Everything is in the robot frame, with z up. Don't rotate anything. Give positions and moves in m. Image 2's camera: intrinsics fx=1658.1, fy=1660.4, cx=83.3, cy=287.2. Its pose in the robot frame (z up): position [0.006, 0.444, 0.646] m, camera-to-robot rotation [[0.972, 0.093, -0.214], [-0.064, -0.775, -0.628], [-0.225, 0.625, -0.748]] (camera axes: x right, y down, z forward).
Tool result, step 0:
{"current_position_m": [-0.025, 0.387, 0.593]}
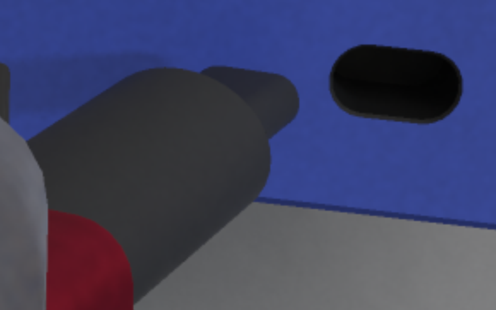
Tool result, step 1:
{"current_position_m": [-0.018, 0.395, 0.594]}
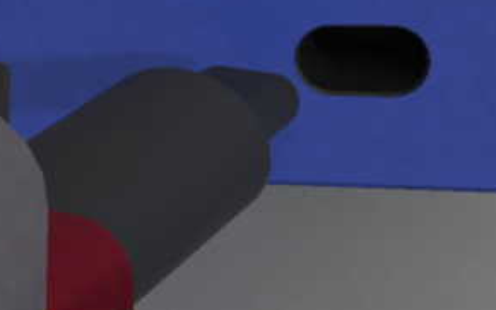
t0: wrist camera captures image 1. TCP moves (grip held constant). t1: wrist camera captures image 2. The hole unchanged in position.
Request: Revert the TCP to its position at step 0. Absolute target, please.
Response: [-0.025, 0.387, 0.593]
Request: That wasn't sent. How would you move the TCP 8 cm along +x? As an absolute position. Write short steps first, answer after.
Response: Now at [-0.018, 0.395, 0.594]
Move by [0.080, 0.000, 0.000]
x: -0.018 + 0.080 = 0.062
y: 0.395 + 0.000 = 0.395
z: 0.594 + 0.000 = 0.594
=> [0.062, 0.395, 0.594]
